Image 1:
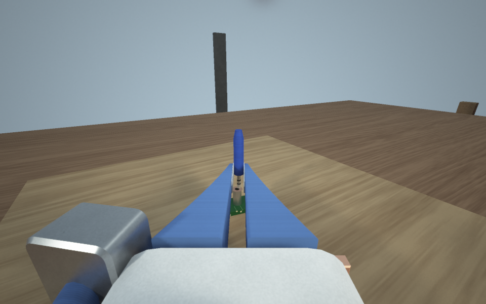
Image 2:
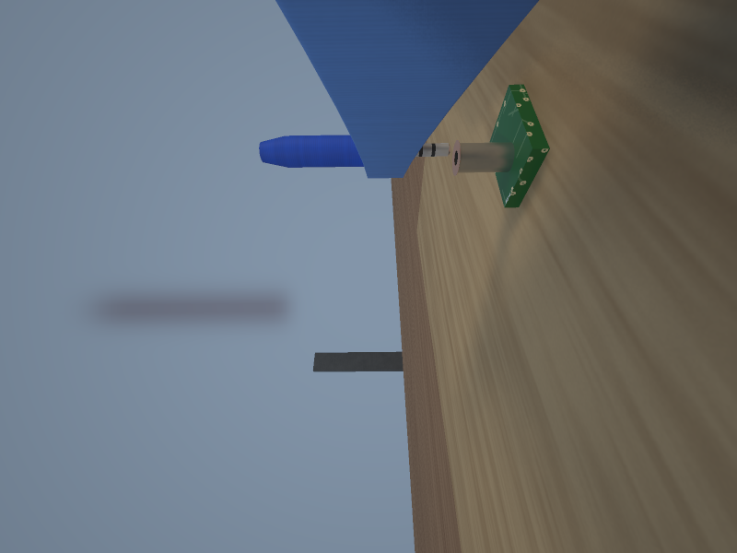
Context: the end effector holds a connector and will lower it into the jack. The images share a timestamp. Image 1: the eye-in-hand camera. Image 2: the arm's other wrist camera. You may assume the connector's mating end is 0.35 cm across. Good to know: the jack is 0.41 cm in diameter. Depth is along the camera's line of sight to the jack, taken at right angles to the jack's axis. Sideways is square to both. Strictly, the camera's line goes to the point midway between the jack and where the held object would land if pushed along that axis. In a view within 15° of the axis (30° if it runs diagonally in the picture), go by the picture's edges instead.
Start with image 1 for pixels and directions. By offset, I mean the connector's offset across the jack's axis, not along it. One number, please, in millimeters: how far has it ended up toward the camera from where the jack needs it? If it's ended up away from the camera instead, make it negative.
+2 mm
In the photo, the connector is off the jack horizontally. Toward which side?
The right side
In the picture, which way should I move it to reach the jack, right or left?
left
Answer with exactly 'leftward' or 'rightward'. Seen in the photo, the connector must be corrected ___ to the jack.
leftward
